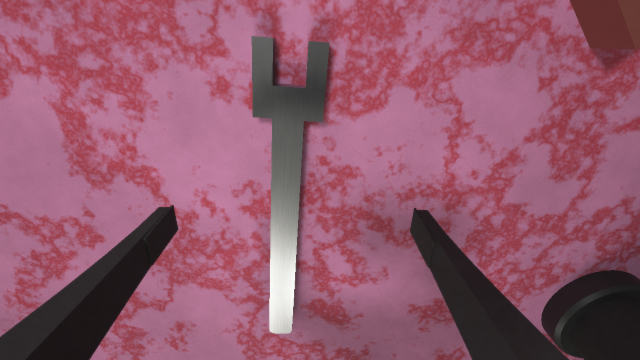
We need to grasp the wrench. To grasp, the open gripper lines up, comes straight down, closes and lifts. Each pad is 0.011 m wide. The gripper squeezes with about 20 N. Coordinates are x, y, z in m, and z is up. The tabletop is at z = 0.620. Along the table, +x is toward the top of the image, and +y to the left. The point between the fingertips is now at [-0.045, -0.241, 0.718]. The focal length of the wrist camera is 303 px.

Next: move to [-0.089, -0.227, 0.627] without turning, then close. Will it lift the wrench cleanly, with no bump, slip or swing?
Yes

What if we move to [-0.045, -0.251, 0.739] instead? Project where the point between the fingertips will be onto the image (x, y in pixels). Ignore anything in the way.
[322, 251]

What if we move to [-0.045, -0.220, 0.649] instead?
[265, 156]

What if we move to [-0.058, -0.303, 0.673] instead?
[415, 195]

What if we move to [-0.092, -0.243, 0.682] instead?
[305, 255]

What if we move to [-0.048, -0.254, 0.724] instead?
[331, 233]

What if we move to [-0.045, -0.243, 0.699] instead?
[303, 196]

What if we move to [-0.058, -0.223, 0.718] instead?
[252, 248]
